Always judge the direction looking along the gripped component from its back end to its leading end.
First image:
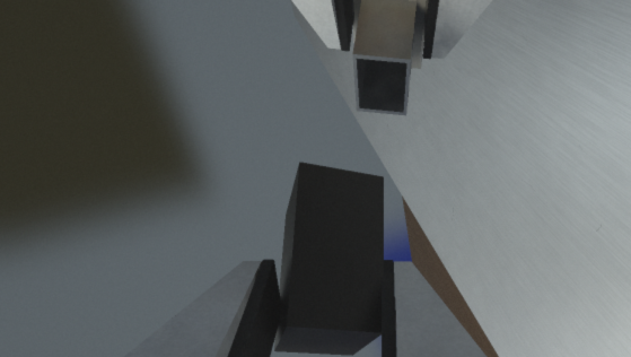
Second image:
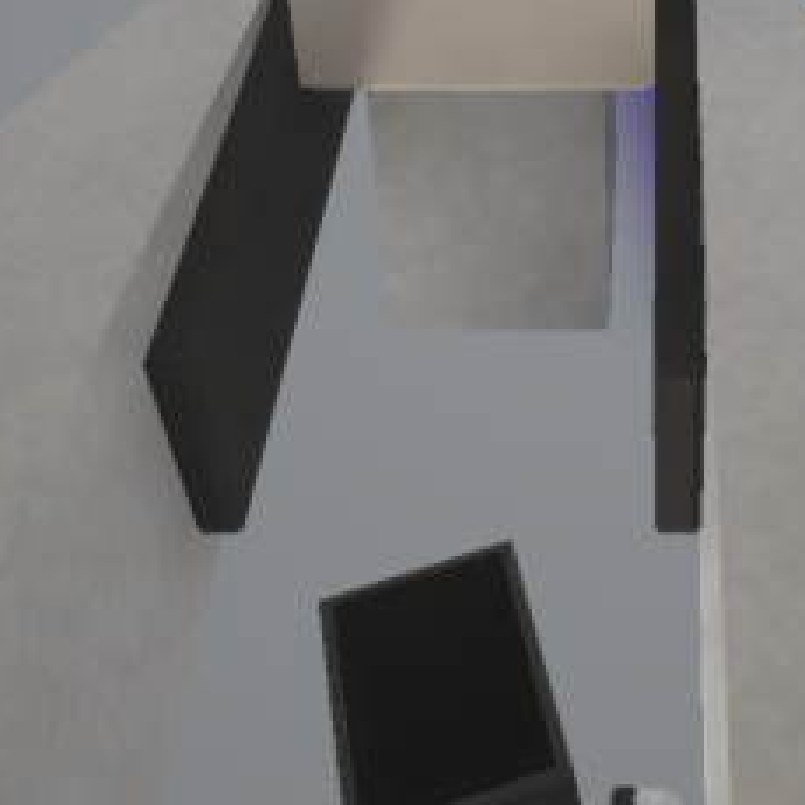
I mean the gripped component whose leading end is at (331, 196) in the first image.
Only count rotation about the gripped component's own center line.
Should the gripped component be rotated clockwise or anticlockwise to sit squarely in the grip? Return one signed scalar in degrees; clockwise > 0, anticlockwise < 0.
-17.2
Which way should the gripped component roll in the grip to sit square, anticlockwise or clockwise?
Anticlockwise
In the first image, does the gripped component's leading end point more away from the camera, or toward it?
Away
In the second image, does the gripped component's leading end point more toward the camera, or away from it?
Toward
